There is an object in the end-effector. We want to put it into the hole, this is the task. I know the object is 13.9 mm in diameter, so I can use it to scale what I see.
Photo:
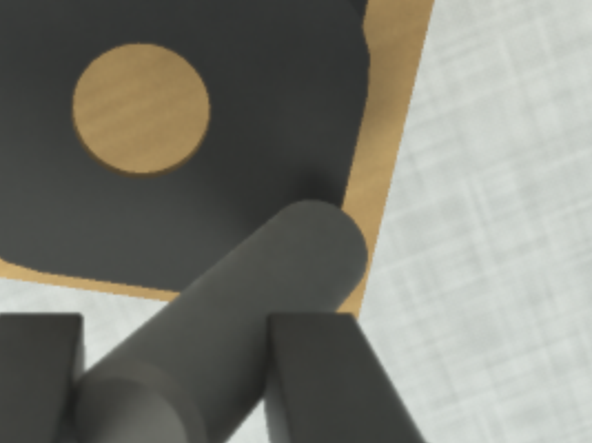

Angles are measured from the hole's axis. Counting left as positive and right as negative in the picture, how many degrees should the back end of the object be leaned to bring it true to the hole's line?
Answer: -24.7°

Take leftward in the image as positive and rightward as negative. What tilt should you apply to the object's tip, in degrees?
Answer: 24.7°

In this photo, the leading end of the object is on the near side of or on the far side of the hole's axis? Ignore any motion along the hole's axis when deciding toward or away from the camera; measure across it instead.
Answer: Far side

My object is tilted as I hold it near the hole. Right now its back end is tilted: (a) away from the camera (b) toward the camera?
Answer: b

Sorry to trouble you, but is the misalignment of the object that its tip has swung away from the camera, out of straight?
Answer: Yes

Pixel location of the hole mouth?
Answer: [140, 112]

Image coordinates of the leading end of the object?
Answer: [318, 248]

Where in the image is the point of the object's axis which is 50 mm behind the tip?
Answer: [146, 419]

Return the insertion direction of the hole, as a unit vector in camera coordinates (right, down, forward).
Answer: [0.00, -0.36, 0.93]

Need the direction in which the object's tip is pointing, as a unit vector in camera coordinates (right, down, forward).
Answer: [0.43, -0.31, 0.85]

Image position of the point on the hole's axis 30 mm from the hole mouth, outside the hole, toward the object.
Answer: [132, 181]

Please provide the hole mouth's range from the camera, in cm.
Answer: 14.1 cm

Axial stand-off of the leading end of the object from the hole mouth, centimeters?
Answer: Hard to tell when looking along the axis: about 0.2 to 1.8 cm. A side view would settle it.

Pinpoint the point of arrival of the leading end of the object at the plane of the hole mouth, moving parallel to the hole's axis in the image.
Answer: [314, 235]
